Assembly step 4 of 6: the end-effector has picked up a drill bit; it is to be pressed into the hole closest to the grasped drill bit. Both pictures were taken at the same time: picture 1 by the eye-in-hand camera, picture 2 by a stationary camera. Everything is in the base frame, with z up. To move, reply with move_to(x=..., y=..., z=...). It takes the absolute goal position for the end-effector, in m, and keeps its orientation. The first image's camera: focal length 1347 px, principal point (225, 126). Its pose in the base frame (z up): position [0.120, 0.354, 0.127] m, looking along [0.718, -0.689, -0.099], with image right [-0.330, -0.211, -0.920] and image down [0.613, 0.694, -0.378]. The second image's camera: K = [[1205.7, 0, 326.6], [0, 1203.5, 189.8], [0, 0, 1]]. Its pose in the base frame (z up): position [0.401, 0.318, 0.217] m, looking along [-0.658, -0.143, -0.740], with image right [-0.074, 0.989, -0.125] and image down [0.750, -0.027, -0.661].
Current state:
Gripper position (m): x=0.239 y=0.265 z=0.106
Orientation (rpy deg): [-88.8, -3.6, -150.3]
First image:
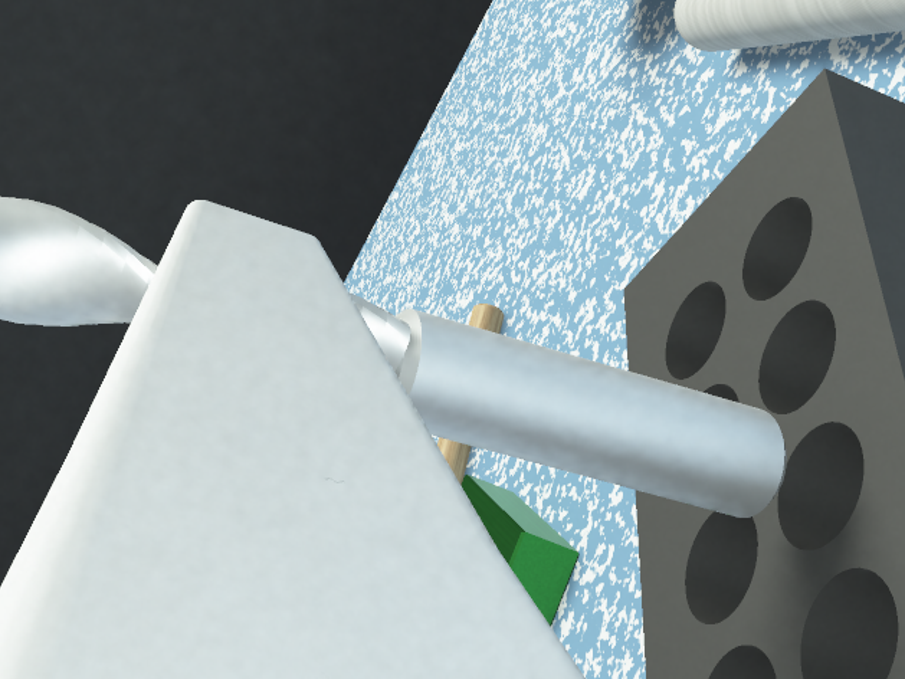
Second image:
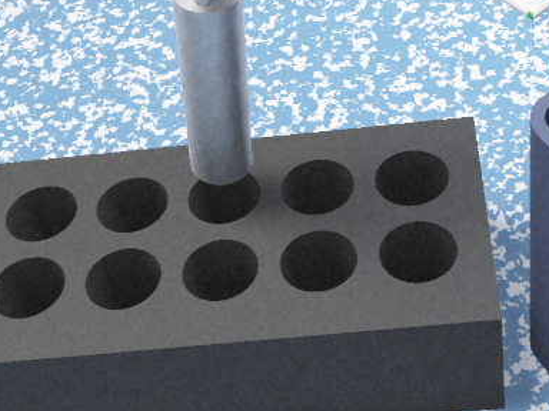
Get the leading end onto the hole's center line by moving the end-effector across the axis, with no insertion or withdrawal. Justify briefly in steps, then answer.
Now at x=0.239 y=0.265 z=0.106
Move by x=0.001 y=-0.001 z=0.000
x: 0.239 + 0.001 = 0.240
y: 0.265 - 0.001 = 0.264
z: 0.106 + 0.000 = 0.106
So: move_to(x=0.240, y=0.264, z=0.106)
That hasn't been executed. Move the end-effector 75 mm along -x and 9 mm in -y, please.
move_to(x=0.164, y=0.256, z=0.106)
